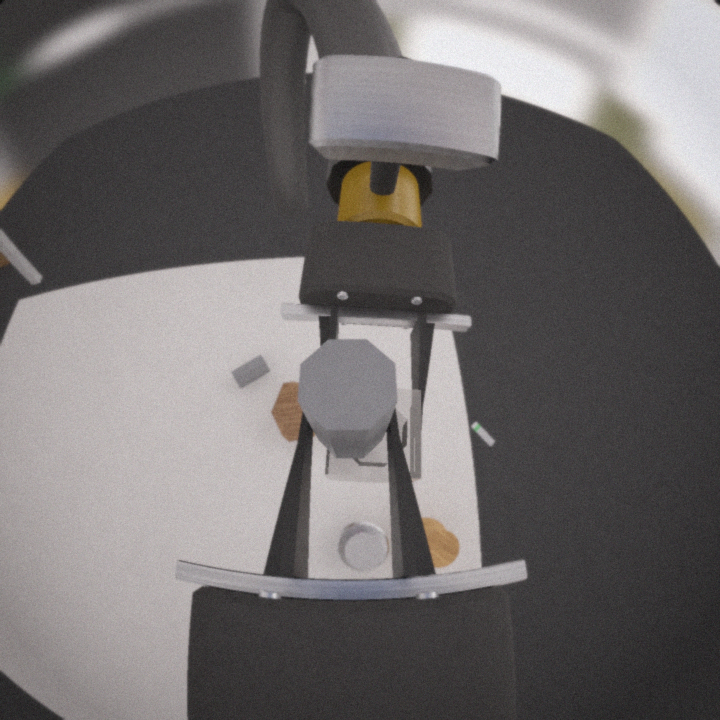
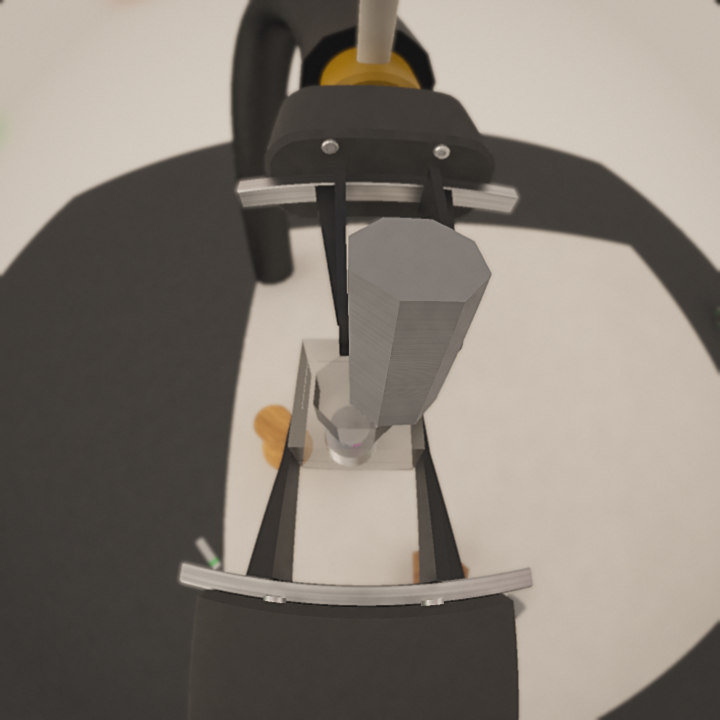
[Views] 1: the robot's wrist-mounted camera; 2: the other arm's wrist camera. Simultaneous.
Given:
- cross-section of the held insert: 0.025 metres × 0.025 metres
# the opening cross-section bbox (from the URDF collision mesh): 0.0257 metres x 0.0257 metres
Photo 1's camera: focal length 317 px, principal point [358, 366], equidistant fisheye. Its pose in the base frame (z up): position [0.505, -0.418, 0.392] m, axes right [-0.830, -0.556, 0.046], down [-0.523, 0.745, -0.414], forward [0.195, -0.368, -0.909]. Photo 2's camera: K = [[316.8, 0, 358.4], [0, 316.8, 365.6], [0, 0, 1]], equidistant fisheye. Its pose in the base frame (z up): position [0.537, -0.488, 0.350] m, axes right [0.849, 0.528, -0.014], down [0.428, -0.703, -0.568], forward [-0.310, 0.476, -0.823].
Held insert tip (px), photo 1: [350, 427]
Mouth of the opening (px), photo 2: [357, 388]
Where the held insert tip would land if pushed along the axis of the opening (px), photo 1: [350, 428]
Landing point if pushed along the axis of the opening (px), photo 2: [391, 389]
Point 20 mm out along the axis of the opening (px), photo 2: [356, 348]
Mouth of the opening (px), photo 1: [375, 430]
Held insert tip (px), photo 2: [391, 386]
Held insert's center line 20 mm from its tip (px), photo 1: [349, 412]
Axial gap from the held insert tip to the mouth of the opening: 2.2 mm
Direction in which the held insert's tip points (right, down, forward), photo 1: [-0.01, 0.43, 0.90]
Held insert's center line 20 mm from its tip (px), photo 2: [401, 343]
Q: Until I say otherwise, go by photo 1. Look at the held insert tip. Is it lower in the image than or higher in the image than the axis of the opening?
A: Higher
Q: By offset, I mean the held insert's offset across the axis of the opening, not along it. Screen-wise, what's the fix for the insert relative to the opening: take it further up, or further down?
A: Take it further down on the screen.
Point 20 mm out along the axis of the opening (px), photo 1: [381, 416]
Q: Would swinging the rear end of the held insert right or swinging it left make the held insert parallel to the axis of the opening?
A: Right
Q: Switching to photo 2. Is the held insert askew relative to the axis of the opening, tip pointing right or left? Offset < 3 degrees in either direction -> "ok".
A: ok
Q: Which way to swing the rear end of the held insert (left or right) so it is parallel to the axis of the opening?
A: Left
